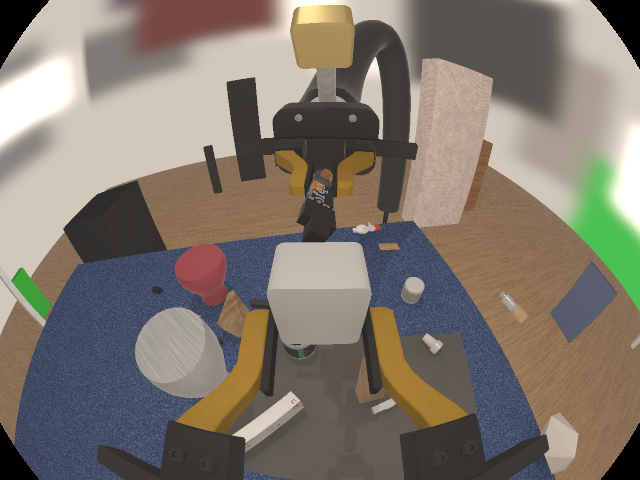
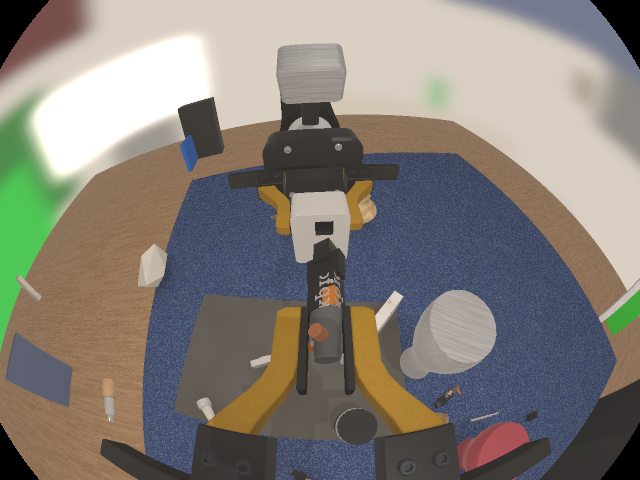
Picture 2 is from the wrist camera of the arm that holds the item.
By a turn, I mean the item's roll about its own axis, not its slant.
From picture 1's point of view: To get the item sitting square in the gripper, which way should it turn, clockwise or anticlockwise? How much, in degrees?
31° anticlockwise
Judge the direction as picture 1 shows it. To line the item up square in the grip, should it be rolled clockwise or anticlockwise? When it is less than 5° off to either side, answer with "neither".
anticlockwise
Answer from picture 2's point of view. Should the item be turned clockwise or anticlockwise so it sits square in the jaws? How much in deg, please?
31° clockwise
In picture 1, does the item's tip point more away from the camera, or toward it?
toward
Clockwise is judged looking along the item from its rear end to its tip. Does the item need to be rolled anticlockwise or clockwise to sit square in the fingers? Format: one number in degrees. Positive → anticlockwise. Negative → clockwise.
-31
